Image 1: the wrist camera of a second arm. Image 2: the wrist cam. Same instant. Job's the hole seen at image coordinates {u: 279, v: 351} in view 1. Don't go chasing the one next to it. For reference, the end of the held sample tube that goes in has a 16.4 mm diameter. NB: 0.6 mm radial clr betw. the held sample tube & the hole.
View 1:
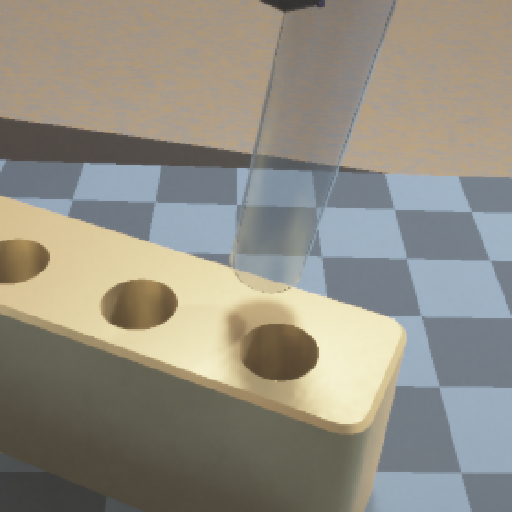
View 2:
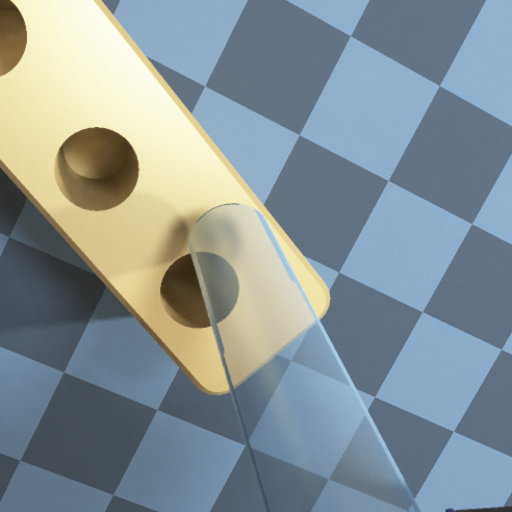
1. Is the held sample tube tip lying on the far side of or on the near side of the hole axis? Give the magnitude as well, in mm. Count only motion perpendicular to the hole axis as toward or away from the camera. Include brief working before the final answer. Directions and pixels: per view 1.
View 1: tip at (266, 265), hole at (279, 351)
View 2: tip at (228, 237), hole at (199, 290)
Let g be the gap along the axis, d the offset away from view 1's camera, and s the offset to the right in view 1
s ≈ -4.1 mm
In view 1 it looks 18.6 mm out along the axis: 0.7 g + 0.71 d + 0.01 s = 18.6
In view 2 it looks -6.6 mm out along the axis: 0.34 g - 0.51 d + 0.79 s = -6.6
Solving: g = 11.9 mm, d = 14.5 mm
Final answer: 14.5 mm to the far side
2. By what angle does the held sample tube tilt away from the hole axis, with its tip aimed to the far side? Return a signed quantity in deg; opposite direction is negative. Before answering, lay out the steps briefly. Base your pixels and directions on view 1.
If it were straight, the held sample tube would be seen about 51° from end-on
It's seen about 39° from end-on
Its tail end leans 51 - 39 = 12° to the near side, so its tip points to the far side
Final answer: +12
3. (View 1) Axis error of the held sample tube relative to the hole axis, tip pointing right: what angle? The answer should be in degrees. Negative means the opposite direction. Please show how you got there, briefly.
Tip at (266, 265)
50 mm back along its center line: (316, 89)
If it were straight, that would be at (278, 49)
The difference has a component of 39.3 px right
At about 5.72 px/mm, that's 39.3 / 5.72 = 6.9 mm
Its tail end leans asin(6.9 / 50) = 8° that way, so its tip points left
Final answer: -8
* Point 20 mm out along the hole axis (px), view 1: (285, 280)
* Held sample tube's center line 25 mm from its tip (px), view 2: (257, 309)
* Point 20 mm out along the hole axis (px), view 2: (216, 322)
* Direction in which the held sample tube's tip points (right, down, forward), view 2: [-0.12, -0.45, 0.89]
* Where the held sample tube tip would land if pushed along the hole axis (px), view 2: (217, 225)
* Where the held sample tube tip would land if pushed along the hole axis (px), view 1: (264, 305)
